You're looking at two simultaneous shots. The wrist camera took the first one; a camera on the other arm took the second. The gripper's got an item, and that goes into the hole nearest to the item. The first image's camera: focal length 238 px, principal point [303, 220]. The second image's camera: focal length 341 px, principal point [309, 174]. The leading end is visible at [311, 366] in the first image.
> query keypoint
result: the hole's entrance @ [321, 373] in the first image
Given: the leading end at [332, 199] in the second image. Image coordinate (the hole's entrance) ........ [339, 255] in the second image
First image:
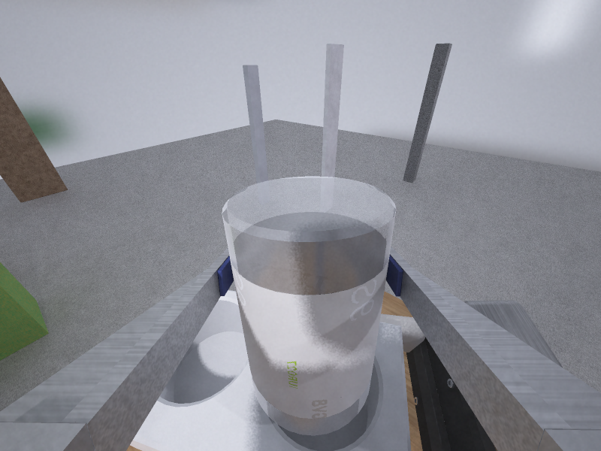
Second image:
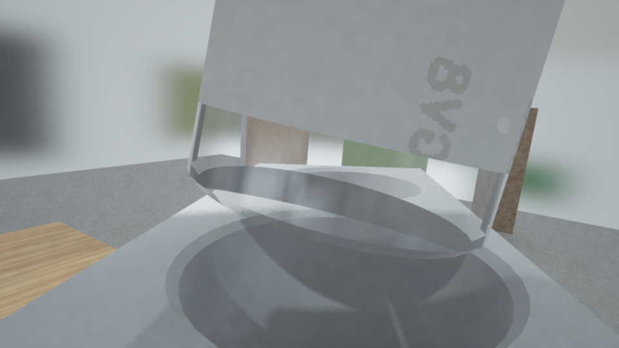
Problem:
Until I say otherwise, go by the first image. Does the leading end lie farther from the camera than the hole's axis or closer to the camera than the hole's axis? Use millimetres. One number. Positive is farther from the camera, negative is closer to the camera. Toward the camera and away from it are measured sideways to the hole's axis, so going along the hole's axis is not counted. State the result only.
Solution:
-1.0
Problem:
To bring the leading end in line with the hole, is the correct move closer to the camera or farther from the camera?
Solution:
Farther
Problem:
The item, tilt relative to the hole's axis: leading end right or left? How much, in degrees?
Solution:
Right, 1°
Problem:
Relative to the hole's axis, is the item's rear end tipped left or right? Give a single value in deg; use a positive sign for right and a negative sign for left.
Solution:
-1
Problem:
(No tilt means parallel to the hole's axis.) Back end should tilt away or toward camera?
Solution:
toward
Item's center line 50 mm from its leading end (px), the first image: [309, 294]
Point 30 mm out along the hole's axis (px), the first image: [322, 348]
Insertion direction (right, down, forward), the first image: [0.02, 0.80, 0.60]
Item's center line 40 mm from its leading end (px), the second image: [377, 11]
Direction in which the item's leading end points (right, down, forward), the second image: [-0.22, 0.96, 0.16]
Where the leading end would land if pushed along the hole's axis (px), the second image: [331, 244]
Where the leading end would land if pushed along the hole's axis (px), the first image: [311, 374]
